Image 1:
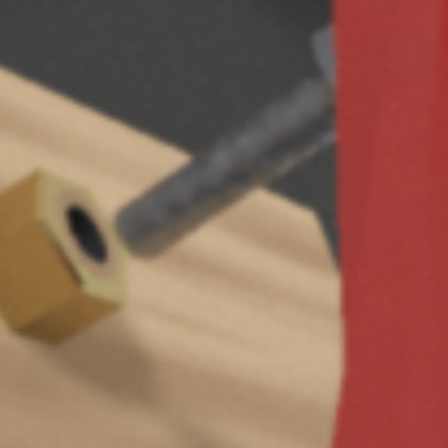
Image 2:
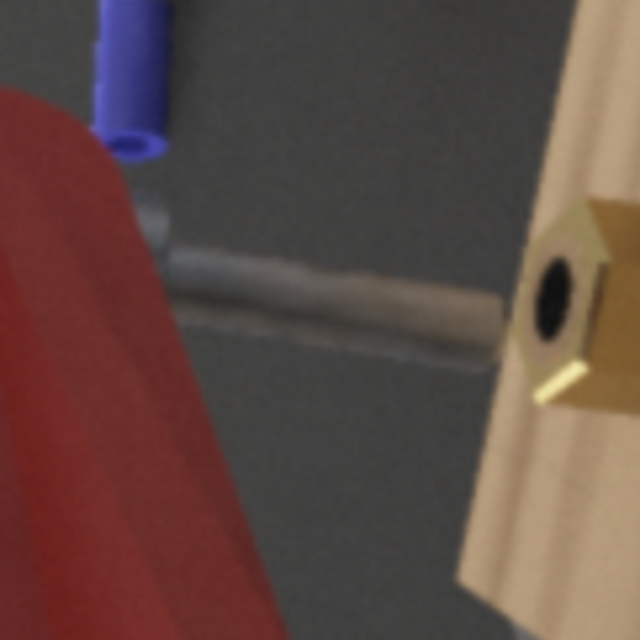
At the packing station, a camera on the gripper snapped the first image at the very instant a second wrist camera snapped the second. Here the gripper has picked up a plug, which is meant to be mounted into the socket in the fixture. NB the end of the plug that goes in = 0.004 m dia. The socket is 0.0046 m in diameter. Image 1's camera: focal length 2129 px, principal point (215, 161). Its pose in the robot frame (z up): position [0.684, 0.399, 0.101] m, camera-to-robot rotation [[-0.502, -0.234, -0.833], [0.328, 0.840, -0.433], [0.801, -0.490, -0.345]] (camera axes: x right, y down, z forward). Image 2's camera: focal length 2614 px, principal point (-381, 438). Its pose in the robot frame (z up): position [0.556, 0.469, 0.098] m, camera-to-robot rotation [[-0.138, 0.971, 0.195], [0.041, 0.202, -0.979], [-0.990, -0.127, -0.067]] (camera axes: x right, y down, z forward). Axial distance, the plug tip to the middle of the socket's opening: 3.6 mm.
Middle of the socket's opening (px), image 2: (553, 299)
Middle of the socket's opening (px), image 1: (86, 234)
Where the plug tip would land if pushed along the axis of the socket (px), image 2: (568, 344)

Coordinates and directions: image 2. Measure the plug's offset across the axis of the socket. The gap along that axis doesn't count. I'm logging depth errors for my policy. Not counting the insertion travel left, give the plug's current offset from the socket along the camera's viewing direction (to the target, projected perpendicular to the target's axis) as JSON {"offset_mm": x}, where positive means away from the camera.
{"offset_mm": -3}

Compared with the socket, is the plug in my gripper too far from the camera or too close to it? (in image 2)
It's too close to the camera.
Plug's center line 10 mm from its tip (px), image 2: (303, 301)
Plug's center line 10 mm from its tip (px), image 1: (249, 157)
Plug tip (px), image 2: (499, 335)

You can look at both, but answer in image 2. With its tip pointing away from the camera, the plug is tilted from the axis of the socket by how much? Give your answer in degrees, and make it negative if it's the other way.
-4
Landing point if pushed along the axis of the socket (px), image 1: (84, 266)
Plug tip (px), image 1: (127, 240)

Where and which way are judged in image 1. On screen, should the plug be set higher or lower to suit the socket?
higher

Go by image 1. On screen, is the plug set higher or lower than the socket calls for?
lower

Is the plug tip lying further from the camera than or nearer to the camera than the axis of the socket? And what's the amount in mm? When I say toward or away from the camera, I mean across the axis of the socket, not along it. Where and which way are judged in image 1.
3 mm nearer

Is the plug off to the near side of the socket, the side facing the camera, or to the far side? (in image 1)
near
